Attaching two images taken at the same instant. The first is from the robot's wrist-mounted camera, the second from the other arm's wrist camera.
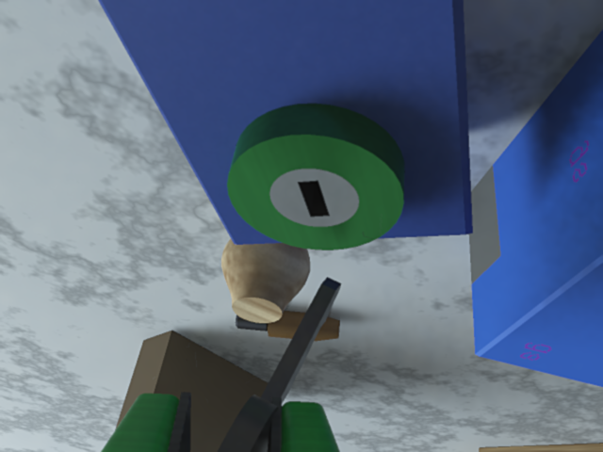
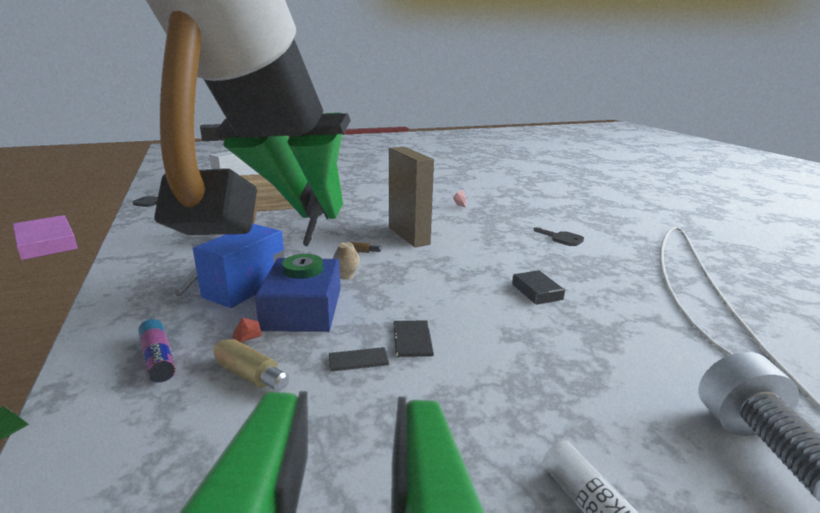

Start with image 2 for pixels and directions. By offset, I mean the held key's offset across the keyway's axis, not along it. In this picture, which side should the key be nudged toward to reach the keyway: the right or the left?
It should be nudged toward the left.
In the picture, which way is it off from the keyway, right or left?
right
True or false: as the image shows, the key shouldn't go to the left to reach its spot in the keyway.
False
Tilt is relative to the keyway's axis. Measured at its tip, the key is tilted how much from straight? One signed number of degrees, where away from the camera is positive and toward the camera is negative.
+5°
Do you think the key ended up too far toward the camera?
No
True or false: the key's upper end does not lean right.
false
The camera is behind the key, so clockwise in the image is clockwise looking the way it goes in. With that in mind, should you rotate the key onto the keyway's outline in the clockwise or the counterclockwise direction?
Rotate it in the counterclockwise direction.
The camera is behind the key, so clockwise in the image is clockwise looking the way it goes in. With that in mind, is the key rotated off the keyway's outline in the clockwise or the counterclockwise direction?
It's rotated off in the clockwise direction.
